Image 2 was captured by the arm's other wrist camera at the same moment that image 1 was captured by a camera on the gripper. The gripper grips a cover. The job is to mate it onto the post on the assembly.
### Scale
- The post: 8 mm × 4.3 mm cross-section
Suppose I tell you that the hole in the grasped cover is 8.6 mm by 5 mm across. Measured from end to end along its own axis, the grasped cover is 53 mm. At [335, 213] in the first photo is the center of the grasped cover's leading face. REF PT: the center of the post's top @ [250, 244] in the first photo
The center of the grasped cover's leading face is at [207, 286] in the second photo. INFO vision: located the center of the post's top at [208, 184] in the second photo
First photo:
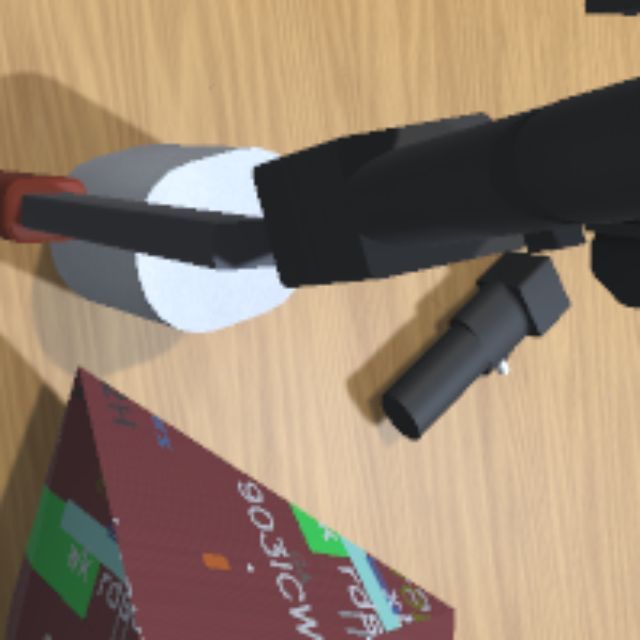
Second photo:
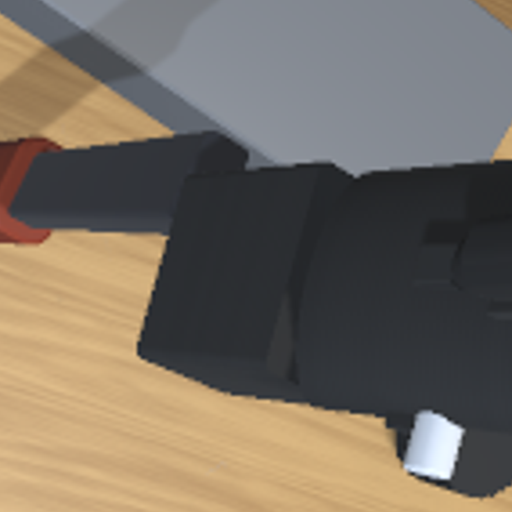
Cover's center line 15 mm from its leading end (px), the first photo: [455, 188]
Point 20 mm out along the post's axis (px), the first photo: [443, 277]
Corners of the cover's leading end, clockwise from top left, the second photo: [183, 171], [278, 222], [229, 396], [130, 355]
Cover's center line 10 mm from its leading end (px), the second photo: [314, 289]
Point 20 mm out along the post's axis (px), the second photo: [378, 177]
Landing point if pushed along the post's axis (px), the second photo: [191, 284]
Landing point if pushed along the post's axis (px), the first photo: [315, 211]
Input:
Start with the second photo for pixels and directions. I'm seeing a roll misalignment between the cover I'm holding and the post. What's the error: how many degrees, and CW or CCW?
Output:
7° CCW
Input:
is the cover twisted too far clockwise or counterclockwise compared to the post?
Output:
counterclockwise
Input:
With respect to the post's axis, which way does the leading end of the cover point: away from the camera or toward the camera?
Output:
Toward
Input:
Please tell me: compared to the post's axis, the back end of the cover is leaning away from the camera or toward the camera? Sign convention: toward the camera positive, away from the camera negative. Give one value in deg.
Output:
-16
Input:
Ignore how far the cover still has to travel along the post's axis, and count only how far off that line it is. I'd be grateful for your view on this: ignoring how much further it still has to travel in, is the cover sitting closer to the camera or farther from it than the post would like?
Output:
closer
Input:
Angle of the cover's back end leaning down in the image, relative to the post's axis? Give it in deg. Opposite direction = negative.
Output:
-3
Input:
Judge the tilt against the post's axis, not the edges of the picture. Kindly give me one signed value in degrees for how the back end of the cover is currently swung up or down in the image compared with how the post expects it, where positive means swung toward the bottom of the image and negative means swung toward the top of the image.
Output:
-3°
